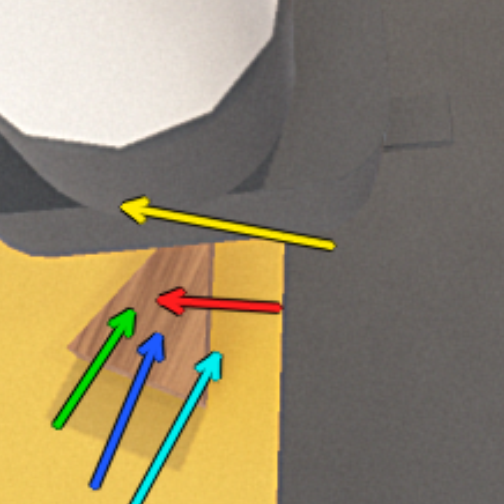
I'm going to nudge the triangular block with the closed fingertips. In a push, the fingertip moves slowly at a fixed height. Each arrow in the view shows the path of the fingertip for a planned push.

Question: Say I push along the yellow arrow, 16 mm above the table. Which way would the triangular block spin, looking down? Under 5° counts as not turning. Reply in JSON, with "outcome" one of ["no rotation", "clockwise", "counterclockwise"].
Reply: {"outcome": "counterclockwise"}
